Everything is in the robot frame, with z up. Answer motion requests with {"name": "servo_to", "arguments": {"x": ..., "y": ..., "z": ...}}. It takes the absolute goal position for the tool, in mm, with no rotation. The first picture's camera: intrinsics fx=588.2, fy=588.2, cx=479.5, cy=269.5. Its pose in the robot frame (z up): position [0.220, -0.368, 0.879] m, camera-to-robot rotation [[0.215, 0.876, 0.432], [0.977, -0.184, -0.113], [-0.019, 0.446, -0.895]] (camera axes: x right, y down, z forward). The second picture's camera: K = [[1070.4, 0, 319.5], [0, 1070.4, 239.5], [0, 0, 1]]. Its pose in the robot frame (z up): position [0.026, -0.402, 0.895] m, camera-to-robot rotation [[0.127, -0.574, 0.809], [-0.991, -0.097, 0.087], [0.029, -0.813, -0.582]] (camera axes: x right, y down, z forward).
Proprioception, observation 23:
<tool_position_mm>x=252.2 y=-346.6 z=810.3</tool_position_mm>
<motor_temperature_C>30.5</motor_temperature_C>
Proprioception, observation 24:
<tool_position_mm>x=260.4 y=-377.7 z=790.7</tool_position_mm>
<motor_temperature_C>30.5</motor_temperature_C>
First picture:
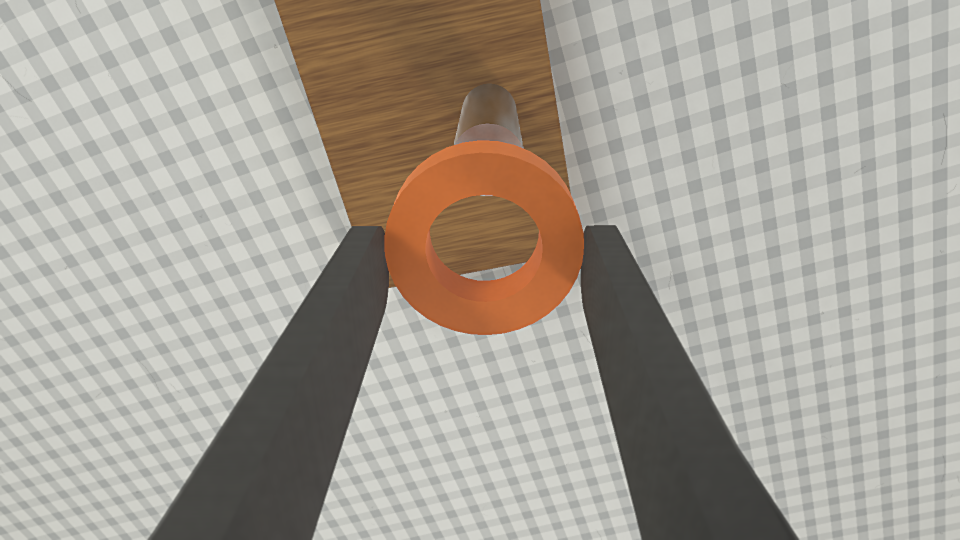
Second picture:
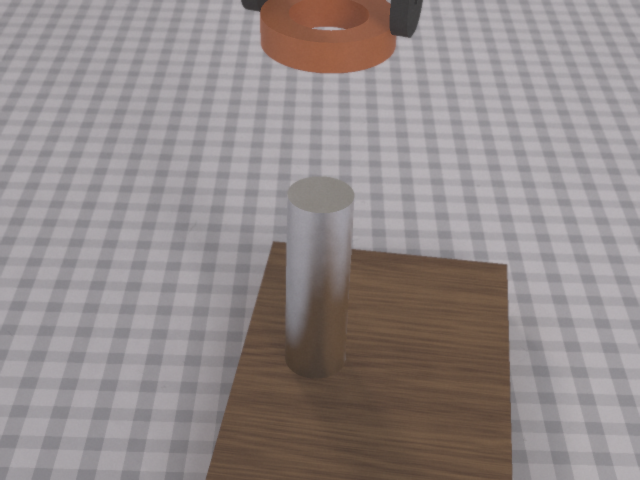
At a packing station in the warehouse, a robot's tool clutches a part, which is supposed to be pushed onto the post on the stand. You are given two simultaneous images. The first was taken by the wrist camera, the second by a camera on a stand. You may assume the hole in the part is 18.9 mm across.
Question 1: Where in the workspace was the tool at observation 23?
x=252.2 y=-346.6 z=810.3
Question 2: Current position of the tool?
x=260.4 y=-377.7 z=790.7
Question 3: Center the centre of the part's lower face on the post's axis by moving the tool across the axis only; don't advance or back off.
{"name": "servo_to", "arguments": {"x": 260.0, "y": -377.3, "z": 790.7}}
